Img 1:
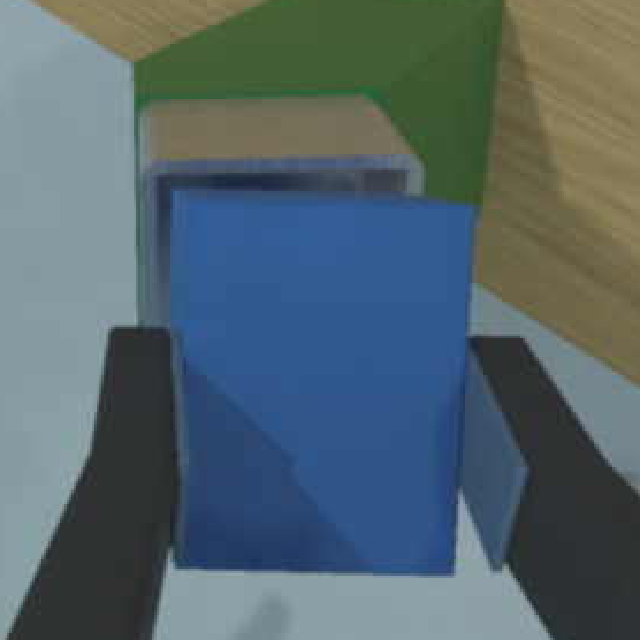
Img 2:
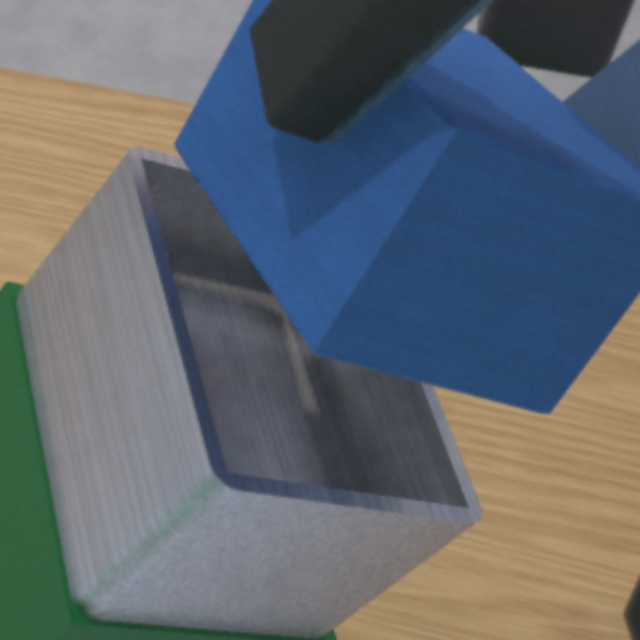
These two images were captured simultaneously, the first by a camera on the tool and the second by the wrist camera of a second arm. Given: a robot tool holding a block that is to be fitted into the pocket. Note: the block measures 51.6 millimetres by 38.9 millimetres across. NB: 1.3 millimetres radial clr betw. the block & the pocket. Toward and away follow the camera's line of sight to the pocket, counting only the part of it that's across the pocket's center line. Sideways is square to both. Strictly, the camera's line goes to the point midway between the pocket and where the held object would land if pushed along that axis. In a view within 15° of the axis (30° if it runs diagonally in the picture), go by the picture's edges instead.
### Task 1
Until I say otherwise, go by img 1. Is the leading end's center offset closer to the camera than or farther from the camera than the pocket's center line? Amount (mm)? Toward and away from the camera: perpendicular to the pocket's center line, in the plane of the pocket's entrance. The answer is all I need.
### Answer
closer, 1 mm
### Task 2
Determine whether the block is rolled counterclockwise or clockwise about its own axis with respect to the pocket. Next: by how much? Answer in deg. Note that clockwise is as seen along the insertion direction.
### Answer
clockwise, 3 deg
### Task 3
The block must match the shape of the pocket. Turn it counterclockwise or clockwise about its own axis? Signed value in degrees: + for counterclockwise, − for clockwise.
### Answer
3
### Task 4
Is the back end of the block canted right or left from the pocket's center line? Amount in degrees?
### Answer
right, 6 deg
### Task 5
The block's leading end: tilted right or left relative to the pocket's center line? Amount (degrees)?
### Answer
left, 6 deg
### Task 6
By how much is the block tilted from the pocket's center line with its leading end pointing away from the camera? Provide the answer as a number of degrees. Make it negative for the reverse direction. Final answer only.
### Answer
17
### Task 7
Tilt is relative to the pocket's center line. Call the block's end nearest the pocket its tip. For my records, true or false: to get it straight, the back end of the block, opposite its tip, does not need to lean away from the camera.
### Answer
False
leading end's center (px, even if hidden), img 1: [285, 348]
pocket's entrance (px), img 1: [276, 318]
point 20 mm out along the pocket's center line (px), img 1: [292, 376]
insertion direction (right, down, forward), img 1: [0.02, -0.39, 0.92]
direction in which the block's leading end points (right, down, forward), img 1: [0.00, -0.09, 1.00]
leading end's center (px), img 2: [347, 274]
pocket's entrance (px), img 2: [299, 327]
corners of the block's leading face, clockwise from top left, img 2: [177, 151], [373, 214], [540, 413], [313, 354]
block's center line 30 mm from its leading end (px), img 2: [465, 90]
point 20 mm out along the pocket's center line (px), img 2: [386, 241]
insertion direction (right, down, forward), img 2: [-0.47, 0.60, 0.64]
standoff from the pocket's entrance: 12 mm
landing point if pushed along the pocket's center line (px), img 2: [298, 323]
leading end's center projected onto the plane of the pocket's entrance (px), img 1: [276, 315]
